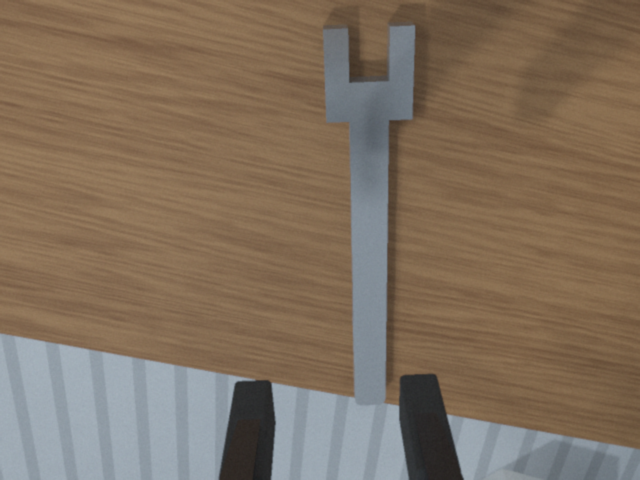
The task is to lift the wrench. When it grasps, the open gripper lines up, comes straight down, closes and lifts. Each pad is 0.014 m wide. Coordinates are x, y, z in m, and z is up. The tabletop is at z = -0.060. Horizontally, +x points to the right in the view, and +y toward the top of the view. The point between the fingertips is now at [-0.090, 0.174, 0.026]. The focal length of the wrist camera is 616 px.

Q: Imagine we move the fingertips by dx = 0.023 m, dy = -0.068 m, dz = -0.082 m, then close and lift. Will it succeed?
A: Yes.

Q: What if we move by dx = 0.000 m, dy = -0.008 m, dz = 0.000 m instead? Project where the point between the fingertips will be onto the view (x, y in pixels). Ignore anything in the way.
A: [336, 420]
